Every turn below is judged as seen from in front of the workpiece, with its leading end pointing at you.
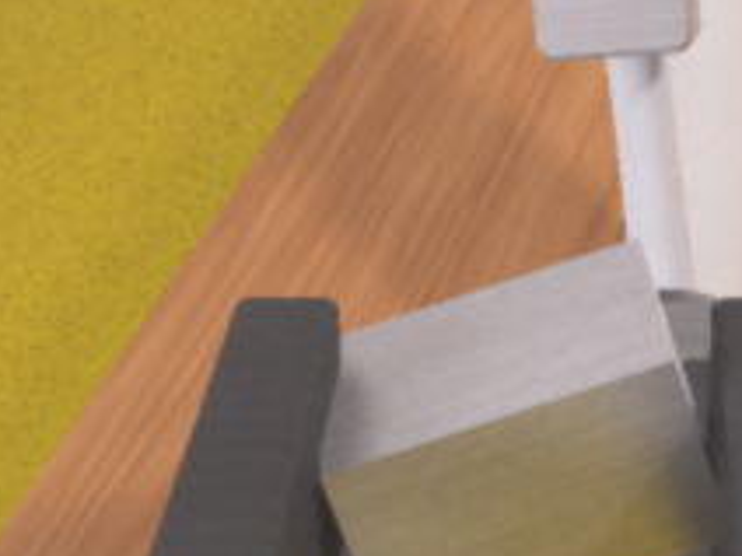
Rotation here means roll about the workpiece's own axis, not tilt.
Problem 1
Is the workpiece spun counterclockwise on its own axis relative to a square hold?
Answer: no

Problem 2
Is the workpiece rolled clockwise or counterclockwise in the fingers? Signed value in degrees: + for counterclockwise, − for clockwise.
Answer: -17.1
